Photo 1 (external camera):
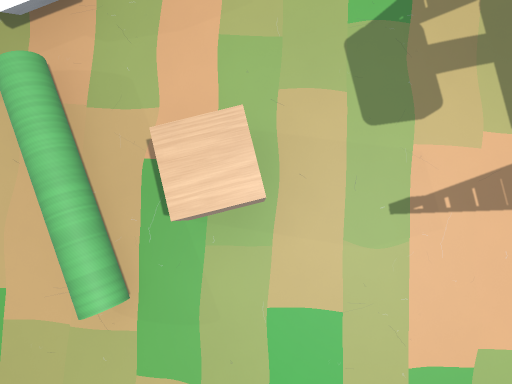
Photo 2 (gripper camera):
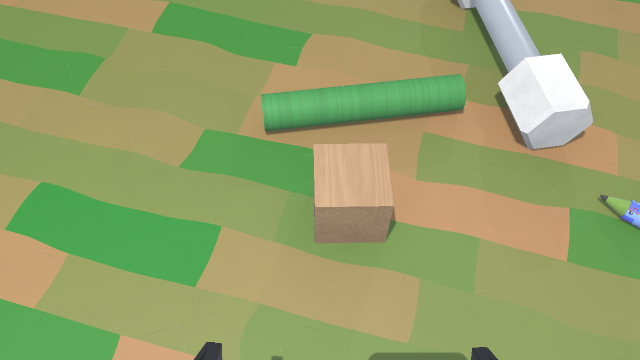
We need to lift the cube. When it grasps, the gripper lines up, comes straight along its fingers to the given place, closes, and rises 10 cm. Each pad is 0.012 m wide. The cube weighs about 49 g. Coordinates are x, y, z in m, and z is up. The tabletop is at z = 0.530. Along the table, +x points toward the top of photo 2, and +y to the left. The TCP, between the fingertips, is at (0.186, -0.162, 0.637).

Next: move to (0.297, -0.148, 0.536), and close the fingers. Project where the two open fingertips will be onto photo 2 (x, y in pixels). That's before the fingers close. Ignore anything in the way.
(241, 220) and (380, 222)

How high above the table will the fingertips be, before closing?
0.006 m

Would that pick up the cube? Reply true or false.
false
